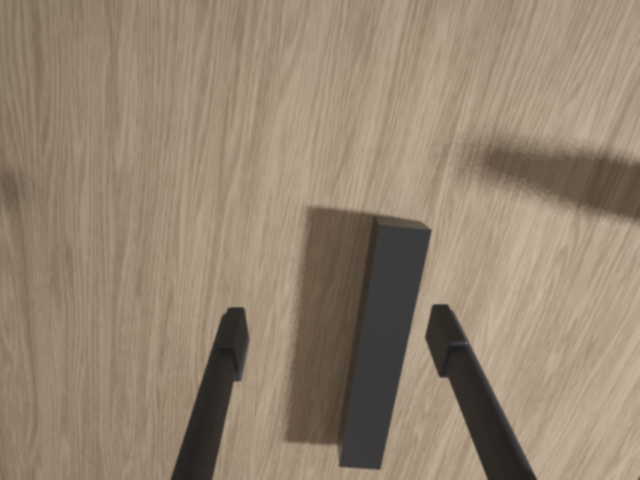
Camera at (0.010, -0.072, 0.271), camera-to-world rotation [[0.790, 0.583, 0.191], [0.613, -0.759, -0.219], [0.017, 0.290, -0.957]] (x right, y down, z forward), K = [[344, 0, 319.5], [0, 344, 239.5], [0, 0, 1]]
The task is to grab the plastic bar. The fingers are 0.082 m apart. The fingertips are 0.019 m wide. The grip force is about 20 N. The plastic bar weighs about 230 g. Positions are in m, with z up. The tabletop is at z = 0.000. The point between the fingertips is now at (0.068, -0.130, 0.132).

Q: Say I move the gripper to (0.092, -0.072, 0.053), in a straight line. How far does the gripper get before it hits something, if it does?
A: All the way

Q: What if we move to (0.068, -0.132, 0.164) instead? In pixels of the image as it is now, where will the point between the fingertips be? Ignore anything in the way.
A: (340, 371)

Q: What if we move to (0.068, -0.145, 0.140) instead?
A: (318, 355)

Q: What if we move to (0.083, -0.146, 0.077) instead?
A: (334, 306)

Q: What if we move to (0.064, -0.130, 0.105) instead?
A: (327, 291)
